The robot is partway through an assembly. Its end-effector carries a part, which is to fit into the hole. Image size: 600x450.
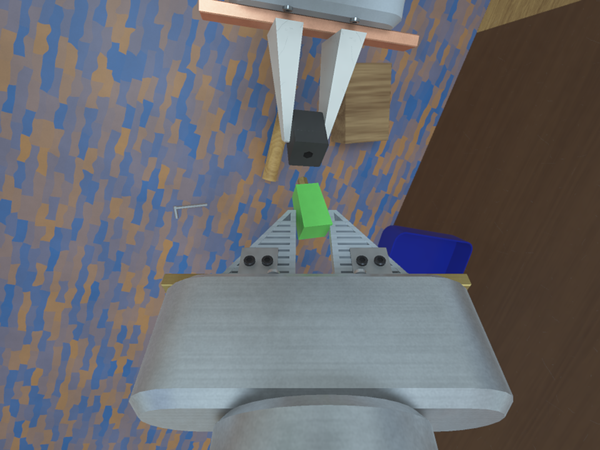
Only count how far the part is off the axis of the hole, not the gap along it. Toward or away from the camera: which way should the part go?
Toward the camera
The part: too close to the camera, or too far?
Too far
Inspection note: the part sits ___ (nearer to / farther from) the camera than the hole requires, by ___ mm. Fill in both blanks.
Farther from, 6 mm
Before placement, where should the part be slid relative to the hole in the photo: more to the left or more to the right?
It should be slid more to the right.
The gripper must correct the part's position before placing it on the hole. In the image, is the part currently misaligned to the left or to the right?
To the left
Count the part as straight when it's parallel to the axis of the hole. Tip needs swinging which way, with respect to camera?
Away from the camera.
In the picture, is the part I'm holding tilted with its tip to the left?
Yes
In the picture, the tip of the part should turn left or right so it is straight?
right
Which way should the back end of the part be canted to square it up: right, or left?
It should be canted left.
